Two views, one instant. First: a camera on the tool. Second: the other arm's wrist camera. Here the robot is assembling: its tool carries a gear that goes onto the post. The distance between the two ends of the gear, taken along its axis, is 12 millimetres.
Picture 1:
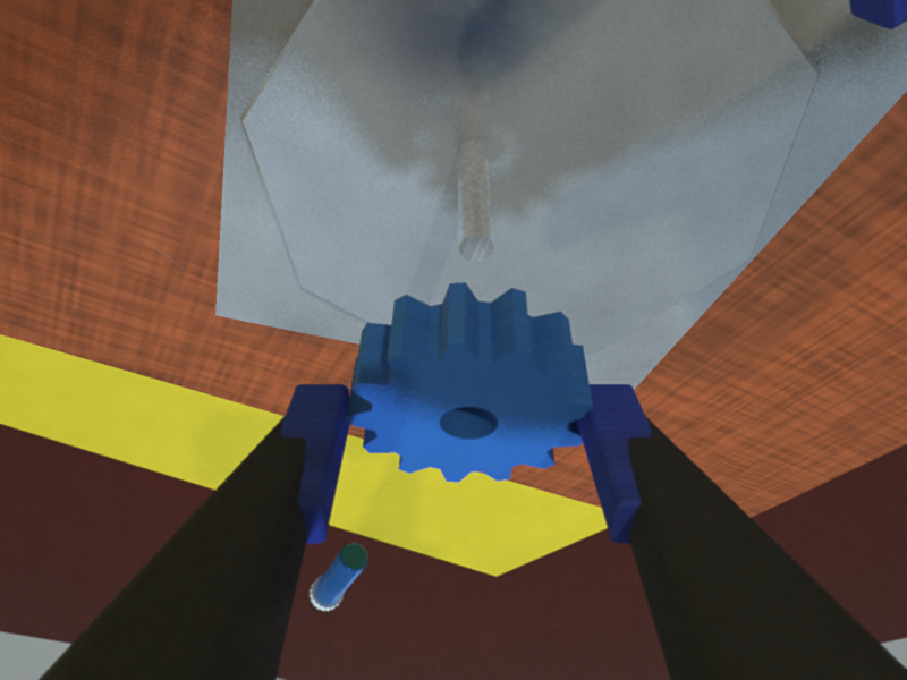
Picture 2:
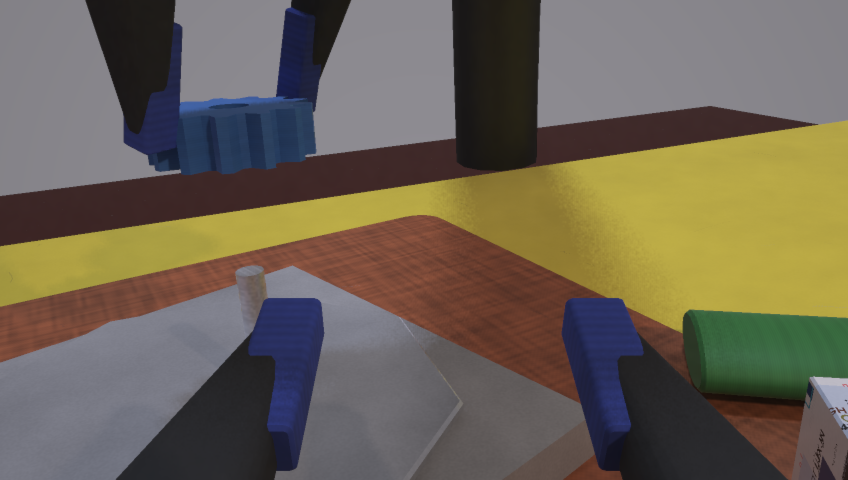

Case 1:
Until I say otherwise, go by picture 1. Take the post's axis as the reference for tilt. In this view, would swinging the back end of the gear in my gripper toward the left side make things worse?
Yes
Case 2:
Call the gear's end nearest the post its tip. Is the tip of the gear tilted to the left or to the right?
The tip is tilted to the right.
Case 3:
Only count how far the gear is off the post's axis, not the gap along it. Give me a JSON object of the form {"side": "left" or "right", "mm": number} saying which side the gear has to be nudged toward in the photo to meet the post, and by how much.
{"side": "right", "mm": 2}
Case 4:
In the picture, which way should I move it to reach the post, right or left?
right
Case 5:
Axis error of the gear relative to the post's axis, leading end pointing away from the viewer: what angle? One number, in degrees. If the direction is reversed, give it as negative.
0.0
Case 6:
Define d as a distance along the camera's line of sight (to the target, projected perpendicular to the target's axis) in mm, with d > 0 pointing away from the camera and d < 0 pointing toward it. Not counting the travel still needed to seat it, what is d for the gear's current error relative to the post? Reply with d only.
1
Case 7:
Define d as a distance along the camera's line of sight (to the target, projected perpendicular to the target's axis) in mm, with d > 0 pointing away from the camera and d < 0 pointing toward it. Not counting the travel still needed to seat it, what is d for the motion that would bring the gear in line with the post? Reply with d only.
-1
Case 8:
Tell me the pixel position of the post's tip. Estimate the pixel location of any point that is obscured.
(476, 248)
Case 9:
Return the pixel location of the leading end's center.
(469, 364)
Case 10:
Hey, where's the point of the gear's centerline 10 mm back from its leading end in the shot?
(468, 411)
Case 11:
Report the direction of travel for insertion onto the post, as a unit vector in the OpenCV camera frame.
[0.00, -0.74, 0.67]
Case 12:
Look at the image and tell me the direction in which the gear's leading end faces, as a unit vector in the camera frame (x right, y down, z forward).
[0.03, -0.74, 0.67]
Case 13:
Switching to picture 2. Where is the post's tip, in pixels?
(249, 270)
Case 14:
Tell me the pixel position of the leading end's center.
(235, 156)
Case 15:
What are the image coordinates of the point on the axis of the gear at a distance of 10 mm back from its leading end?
(230, 115)
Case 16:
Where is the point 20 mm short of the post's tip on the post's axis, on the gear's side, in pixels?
(238, 196)
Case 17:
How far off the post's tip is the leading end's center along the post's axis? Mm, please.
29 mm
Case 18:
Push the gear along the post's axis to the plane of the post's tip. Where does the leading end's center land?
(251, 266)
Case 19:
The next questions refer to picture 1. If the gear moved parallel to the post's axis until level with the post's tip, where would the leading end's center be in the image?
(465, 254)
